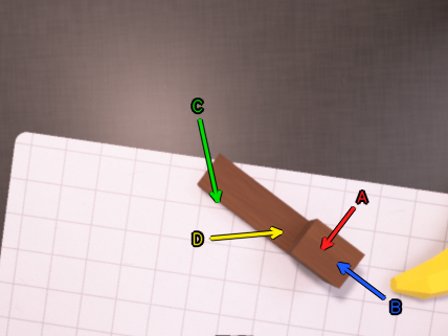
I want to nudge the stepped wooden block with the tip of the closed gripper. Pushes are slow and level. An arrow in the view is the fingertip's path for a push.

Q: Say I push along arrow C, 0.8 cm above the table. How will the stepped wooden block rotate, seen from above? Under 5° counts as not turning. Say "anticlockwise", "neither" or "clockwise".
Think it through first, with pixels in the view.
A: The push goes from [199, 120] to [217, 200].
In the view, it goes mostly down.
The center of mass is at [293, 233].
The push's line passes left of the center of mass.
Pushing down, left of the center of mass, turns it counterclockwise.
Answer: anticlockwise
